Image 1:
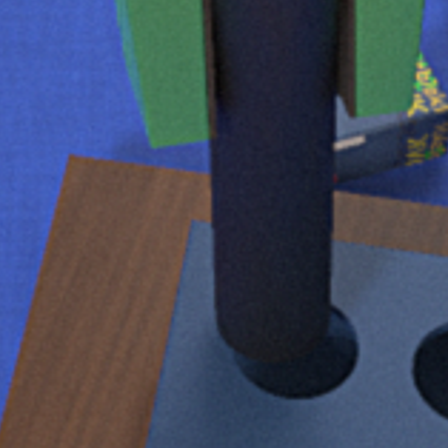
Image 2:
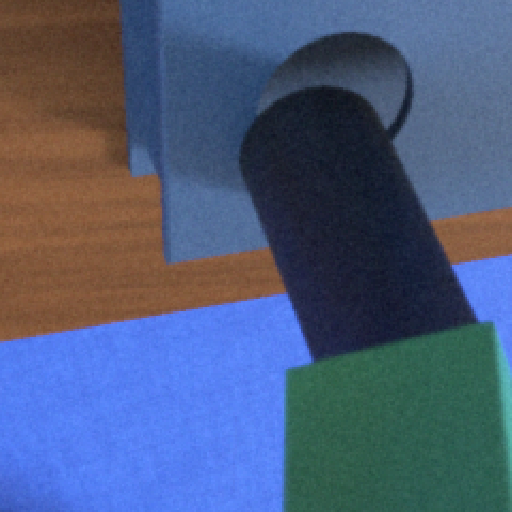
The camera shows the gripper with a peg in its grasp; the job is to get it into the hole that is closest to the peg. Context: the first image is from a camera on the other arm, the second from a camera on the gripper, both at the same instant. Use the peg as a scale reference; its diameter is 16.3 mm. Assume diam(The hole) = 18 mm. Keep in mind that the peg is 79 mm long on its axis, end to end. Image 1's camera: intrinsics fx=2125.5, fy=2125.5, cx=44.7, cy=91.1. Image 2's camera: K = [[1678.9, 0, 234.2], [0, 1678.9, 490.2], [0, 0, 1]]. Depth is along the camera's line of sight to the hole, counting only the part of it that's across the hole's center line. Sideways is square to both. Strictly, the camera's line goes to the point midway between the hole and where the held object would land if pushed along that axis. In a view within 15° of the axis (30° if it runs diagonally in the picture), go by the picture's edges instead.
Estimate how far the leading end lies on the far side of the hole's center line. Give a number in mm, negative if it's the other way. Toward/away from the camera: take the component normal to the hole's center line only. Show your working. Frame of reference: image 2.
Image 2: leading end at (311, 149), hole at (335, 106)
Image 1: leading end at (272, 315), hole at (295, 345)
Let g be the gap along the axis, d the offset away from image 2's camera, and s the offset to the right in image 2
s ≈ -4.6 mm
In image 2 it looks 2.6 mm out along the axis: 0.61 g + 0.8 d + 0.02 s = 2.6
In image 1 it looks 3.9 mm out along the axis: 0.55 g - 0.33 d - 0.77 s = 3.9
Solving: g = 1.8 mm, d = 2.0 mm
Answer: 2.0
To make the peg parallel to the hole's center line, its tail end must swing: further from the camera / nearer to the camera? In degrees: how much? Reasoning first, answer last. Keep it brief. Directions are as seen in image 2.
If it were straight, the peg would be seen about 38° from end-on
It's seen about 40° from end-on
Its tail end leans 40 - 38 = 2° further from the camera, so its leading end points nearer to the camera
Answer: 2 deg nearer
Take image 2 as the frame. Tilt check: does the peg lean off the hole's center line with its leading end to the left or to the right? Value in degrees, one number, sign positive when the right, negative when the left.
3
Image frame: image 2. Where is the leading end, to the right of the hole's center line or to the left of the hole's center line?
left
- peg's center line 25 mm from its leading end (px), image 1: (272, 203)
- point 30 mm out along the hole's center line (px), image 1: (306, 219)
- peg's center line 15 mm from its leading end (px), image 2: (348, 235)
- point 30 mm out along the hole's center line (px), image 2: (430, 270)
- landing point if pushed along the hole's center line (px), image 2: (306, 140)
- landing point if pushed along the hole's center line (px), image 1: (272, 322)
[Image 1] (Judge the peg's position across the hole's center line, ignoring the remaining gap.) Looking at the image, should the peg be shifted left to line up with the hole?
No
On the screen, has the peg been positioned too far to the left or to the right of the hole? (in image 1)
It has been positioned too far to the left.
